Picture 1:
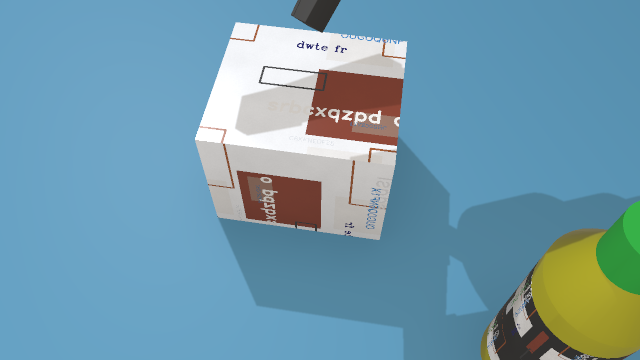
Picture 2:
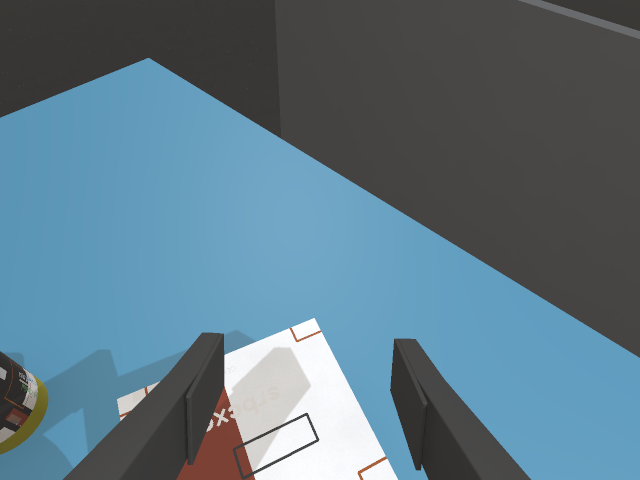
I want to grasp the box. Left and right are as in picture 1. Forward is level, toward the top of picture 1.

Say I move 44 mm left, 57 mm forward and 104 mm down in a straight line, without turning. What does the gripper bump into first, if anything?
The box
